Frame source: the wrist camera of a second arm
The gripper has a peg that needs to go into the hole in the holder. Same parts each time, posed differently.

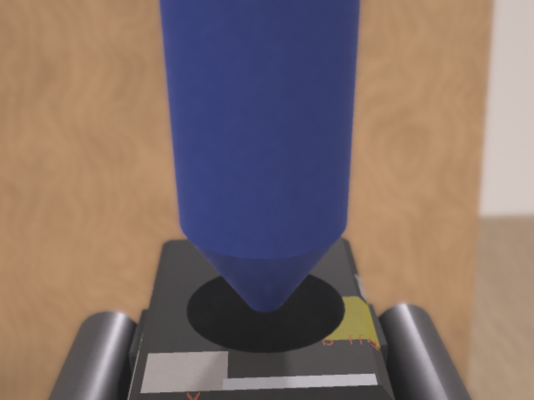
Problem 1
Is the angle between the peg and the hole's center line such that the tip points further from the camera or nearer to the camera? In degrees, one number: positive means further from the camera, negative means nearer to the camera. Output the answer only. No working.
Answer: 0

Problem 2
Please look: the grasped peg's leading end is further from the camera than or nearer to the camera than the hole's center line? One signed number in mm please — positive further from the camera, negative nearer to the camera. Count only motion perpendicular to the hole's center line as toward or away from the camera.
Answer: 0

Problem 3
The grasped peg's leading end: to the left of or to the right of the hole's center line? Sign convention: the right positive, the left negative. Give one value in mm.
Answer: 0

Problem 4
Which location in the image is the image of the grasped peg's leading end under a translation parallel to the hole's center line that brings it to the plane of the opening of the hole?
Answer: (265, 306)

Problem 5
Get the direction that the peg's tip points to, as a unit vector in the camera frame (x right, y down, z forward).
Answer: [-0.03, 0.84, 0.55]

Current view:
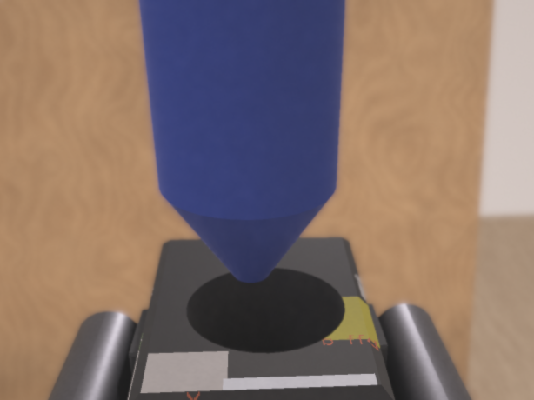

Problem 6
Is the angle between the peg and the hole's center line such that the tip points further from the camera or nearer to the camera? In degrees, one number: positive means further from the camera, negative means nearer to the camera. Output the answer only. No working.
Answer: 0

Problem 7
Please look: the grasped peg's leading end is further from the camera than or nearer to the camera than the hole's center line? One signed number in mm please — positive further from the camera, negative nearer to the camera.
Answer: -2

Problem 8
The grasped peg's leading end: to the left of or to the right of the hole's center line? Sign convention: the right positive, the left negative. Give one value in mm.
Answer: -2

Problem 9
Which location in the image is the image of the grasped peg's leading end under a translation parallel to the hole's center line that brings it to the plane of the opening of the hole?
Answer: (252, 314)

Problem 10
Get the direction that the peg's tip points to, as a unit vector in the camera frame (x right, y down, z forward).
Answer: [-0.03, 0.84, 0.55]

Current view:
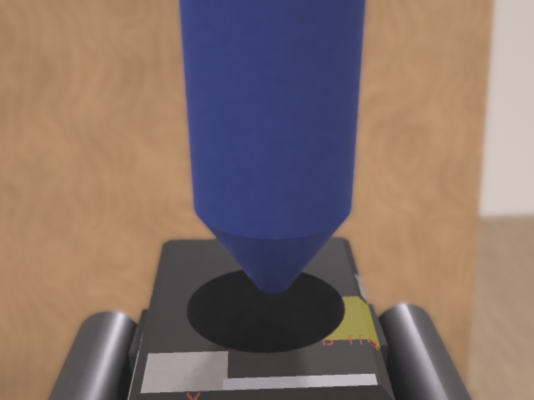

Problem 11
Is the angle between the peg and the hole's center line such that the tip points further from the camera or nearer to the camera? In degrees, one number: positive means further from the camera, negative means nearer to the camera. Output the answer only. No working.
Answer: 0

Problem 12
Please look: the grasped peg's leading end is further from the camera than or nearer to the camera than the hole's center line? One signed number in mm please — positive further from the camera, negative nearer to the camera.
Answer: 7

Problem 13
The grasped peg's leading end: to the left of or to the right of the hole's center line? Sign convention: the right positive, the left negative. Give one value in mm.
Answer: 1

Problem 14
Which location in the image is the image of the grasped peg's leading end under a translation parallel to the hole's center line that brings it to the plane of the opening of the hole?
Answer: (273, 286)

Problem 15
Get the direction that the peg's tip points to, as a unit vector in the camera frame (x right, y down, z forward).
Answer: [-0.03, 0.84, 0.54]

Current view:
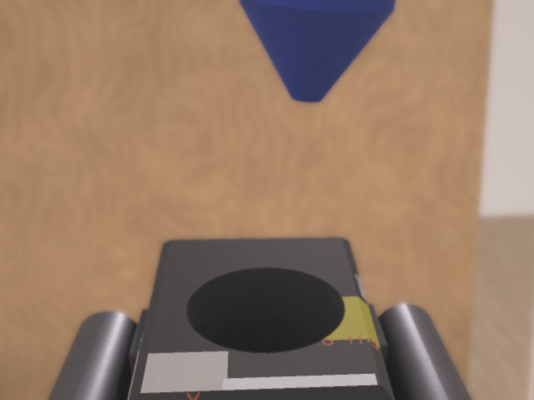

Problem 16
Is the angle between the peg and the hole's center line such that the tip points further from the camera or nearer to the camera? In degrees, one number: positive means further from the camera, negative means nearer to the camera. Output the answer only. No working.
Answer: -3

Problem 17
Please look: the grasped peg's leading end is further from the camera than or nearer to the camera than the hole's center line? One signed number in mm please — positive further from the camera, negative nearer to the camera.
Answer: 23

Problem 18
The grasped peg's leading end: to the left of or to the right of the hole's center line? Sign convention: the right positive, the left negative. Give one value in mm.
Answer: 7

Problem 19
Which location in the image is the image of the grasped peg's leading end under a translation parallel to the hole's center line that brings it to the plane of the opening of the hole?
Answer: (303, 246)

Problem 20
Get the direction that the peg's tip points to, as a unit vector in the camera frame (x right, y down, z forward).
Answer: [-0.10, 0.86, 0.50]

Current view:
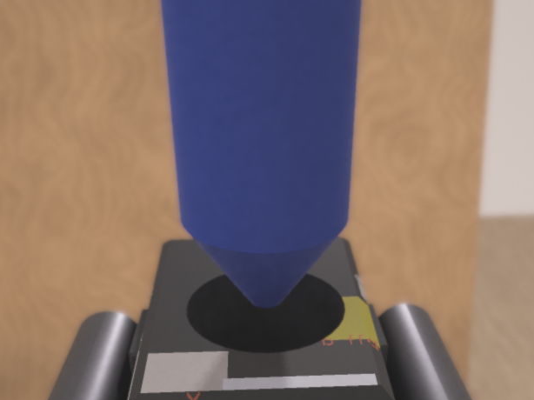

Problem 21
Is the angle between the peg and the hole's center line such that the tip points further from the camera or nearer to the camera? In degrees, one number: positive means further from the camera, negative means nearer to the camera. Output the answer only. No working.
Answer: 0

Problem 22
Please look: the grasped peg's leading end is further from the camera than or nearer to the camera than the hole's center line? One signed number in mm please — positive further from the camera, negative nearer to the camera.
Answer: 0

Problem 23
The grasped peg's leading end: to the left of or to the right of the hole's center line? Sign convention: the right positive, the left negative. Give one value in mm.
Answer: 0

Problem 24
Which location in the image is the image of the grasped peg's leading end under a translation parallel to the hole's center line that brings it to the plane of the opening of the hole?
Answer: (266, 306)

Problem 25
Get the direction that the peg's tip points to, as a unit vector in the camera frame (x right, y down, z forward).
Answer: [-0.03, 0.84, 0.55]

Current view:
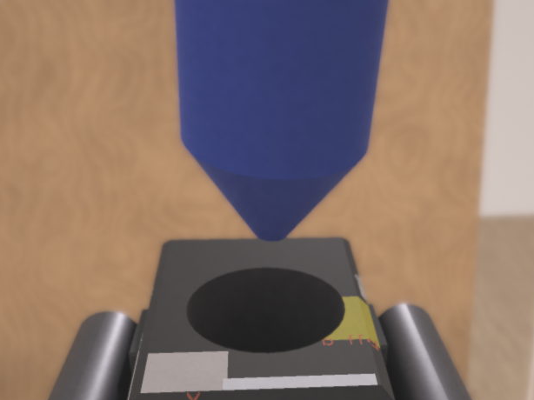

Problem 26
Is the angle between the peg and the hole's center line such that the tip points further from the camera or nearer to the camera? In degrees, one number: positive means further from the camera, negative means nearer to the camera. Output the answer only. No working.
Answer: 5

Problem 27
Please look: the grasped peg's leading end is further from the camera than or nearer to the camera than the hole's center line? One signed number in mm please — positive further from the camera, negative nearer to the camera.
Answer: -3

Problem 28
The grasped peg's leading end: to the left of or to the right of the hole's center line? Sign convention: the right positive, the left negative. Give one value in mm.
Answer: 1

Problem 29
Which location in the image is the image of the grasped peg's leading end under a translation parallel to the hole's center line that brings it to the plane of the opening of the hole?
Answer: (271, 315)

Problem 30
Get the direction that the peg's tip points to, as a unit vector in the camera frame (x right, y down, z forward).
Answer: [-0.08, 0.78, 0.62]

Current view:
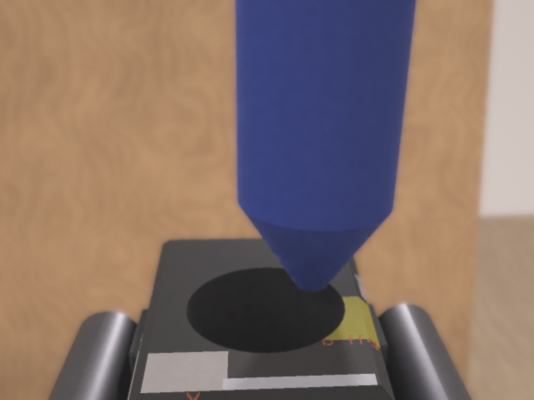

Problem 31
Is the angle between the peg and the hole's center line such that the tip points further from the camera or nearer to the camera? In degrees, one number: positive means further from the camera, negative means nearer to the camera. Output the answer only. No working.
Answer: -4

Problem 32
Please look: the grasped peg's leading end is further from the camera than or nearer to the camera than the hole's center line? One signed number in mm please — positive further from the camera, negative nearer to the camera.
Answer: 7

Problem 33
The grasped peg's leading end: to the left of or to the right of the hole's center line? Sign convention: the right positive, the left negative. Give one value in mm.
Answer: 8

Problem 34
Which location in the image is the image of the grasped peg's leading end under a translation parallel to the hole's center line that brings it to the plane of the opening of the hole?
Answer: (311, 285)

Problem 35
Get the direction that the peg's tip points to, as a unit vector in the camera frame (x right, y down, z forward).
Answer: [-0.05, 0.87, 0.49]

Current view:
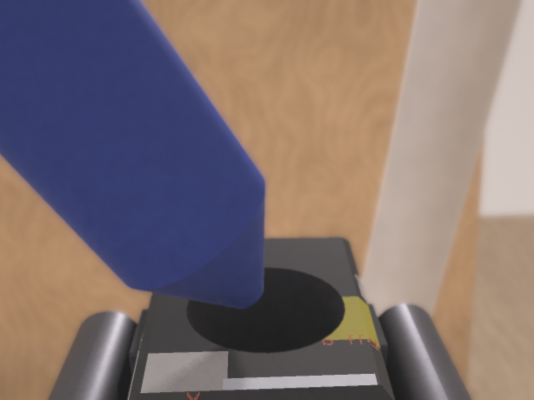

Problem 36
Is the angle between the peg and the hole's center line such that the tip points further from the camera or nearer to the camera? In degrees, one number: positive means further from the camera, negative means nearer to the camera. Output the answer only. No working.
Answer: 5

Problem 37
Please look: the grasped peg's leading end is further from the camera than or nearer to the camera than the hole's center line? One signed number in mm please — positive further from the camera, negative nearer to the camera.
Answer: -3

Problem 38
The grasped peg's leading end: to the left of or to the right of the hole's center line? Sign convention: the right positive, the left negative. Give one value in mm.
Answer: -3

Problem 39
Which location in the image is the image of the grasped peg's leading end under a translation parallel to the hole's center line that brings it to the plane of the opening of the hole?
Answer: (249, 315)

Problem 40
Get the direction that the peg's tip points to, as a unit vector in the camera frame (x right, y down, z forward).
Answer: [0.49, 0.66, 0.57]
